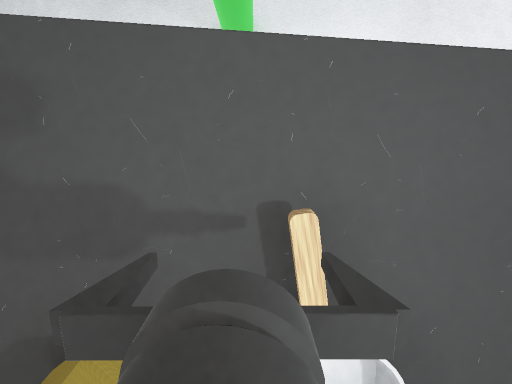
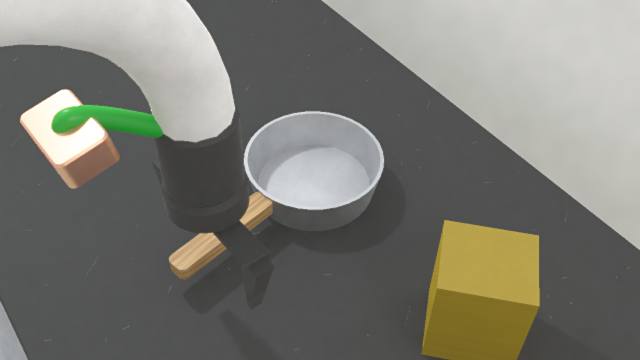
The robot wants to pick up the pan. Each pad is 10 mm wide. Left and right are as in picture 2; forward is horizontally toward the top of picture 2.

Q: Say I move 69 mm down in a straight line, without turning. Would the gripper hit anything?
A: Yes
